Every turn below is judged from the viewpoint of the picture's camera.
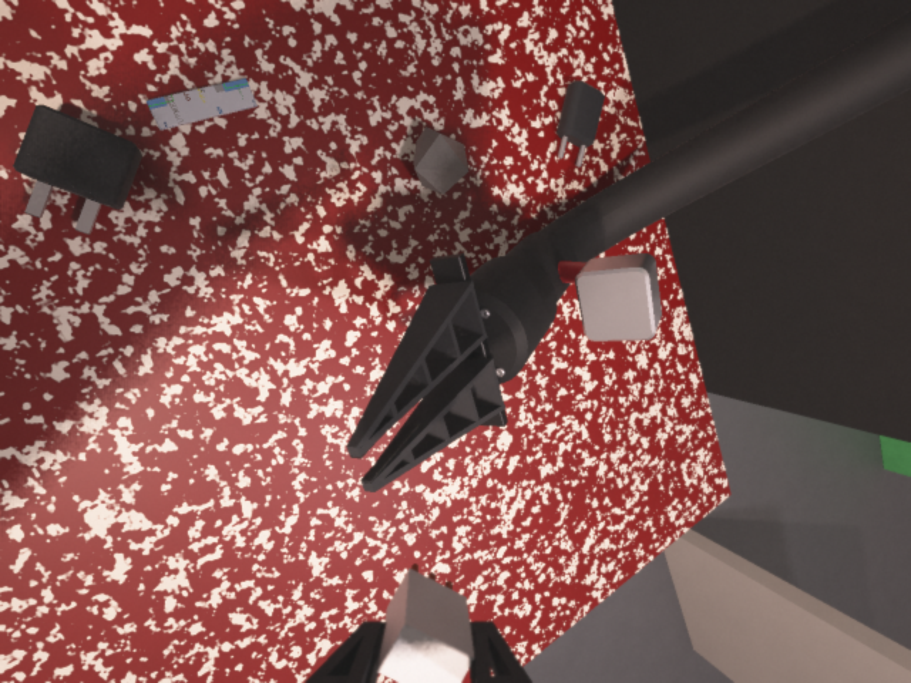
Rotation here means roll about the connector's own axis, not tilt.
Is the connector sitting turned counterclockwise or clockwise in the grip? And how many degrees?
29° clockwise

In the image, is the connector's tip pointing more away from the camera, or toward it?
Away

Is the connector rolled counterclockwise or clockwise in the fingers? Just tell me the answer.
Clockwise
